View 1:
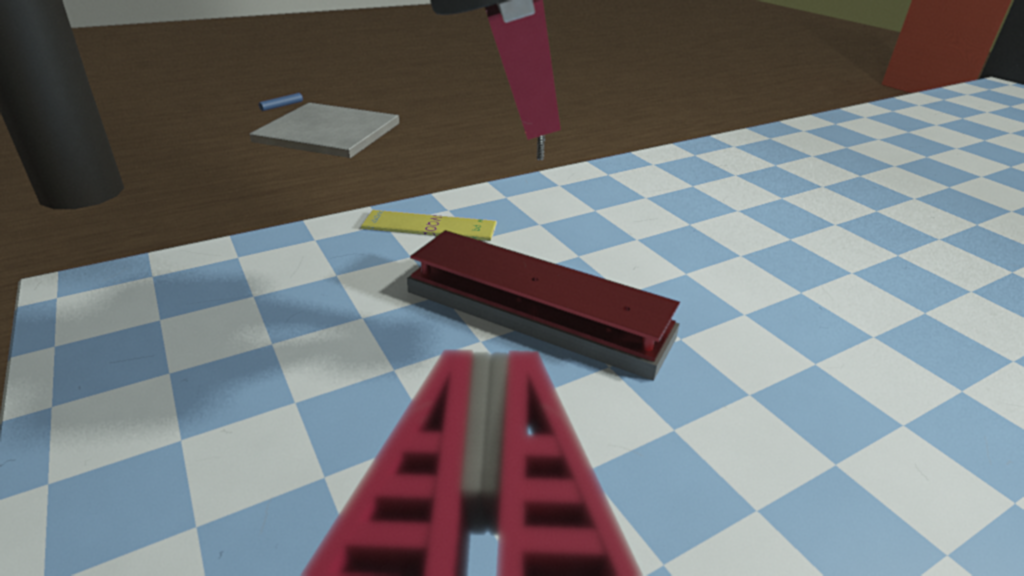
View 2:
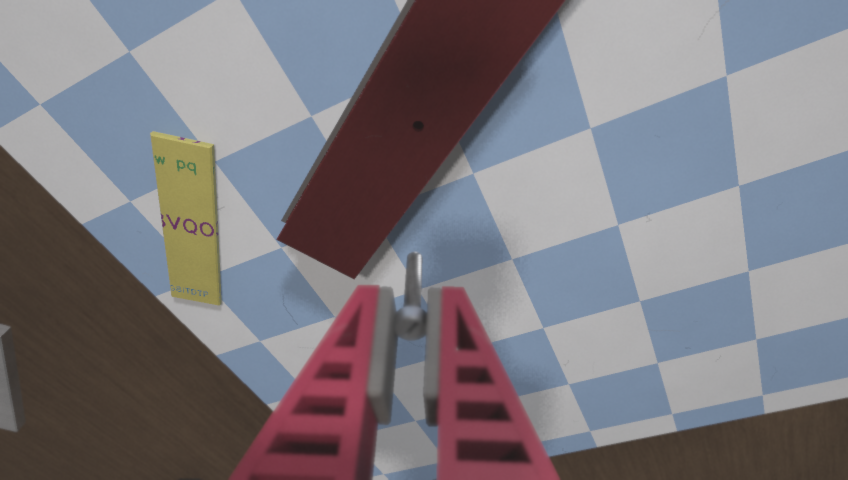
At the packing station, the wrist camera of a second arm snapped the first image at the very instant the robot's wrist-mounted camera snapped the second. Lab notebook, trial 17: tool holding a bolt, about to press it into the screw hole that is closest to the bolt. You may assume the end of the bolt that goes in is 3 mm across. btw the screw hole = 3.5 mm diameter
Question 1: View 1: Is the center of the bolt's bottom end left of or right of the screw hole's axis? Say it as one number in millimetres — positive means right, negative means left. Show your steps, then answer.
Tip at [540, 158], screw hole at [534, 279]
Gap along the axis ≈ 62.8 mm
Pushed straight in, it lands at [532, 283]
Its miss has a component of 1.9 px left
Scale that way ≈ 2.09 px/mm
Offset = 1.9 / 2.09 = 0.9 mm
Answer: -0.9

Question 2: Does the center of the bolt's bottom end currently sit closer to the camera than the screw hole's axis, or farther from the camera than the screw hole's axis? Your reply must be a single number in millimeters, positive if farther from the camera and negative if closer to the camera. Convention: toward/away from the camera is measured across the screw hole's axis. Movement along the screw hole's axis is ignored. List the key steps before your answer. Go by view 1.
View 1: tip at [540, 158], screw hole at [534, 279]
View 2: tip at [414, 257], screw hole at [418, 126]
Let g be the gap along the axis, d the offset away from view 1's camera, and s the offset to the right in view 1
s ≈ -0.9 mm
In view 1 it looks 50.7 mm out along the axis: 0.84 g + 0.55 d = 50.7
In view 2 it looks 3.5 mm across the axis (right is positive): -1.0 d - 0.02 s = 3.5
Solving: g = 62.6 mm, d = -3.5 mm
Answer: -3.5
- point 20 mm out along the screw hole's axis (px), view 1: [537, 243]
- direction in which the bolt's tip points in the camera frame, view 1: [-0.01, 0.81, 0.59]
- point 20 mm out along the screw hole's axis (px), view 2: [413, 154]
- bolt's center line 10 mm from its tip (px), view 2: [412, 292]
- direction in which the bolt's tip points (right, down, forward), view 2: [0.01, -0.59, 0.81]
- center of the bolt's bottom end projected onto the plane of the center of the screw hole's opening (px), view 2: [429, 130]

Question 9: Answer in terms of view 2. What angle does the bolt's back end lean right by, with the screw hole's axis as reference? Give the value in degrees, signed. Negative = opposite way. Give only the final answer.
2
